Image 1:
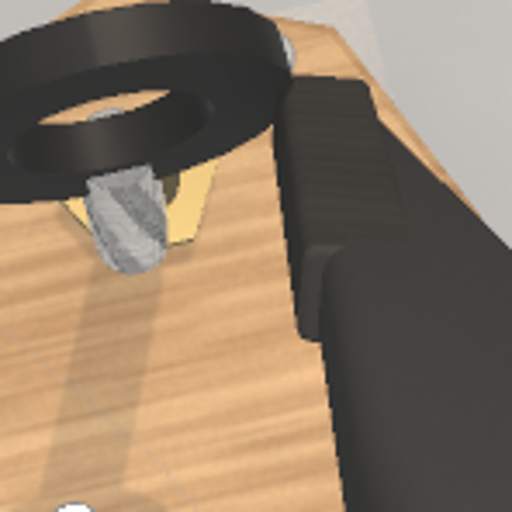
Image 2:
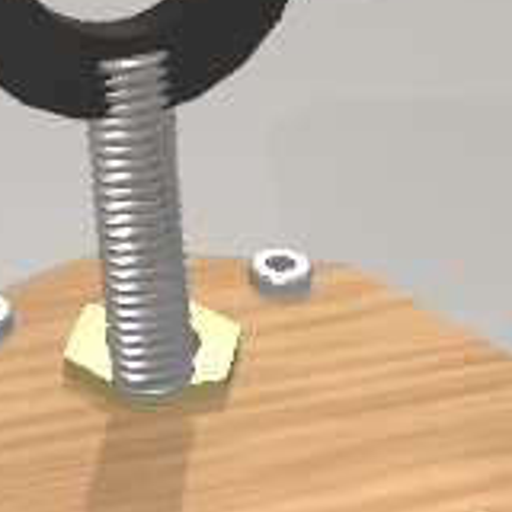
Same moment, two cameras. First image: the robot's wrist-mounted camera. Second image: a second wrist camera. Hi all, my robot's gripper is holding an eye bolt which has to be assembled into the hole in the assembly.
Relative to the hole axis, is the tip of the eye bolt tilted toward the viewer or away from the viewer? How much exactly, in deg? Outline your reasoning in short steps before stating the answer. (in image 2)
If it were straight, the eye bolt would be seen about 56° from end-on
It's seen about 60° from end-on
Its tail end leans 60 - 56 = 4° away from the viewer, so its tip points toward the viewer
Answer: toward, 4°
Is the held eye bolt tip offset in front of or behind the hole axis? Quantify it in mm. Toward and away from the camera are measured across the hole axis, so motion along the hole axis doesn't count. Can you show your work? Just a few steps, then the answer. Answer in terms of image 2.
Image 2: tip at [153, 376], hole at [153, 340]
Image 1: tip at [132, 239], hole at [137, 177]
Let g be the gap along the axis, d the offset away from image 2's camera, and s the offset to the right in image 2
s ≈ 0.1 mm
In image 2 it looks -3.2 mm out along the axis: 0.84 g + 0.54 d = -3.2
In image 1 it looks -6.5 mm out along the axis: 0.21 g + 0.97 d + 0.07 s = -6.5
Solving: g = 0.6 mm, d = -6.8 mm
Answer: in front, 6.8 mm
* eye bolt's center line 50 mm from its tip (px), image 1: [99, 77]
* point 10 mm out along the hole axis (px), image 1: [141, 157]
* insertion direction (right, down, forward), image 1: [-0.03, 0.35, 0.93]
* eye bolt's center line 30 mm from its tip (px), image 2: [126, 65]
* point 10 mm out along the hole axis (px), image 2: [155, 248]
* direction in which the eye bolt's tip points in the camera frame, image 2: [0.08, 0.94, 0.34]
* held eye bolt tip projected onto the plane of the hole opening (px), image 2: [153, 381]
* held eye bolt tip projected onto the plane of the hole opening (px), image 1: [132, 240]
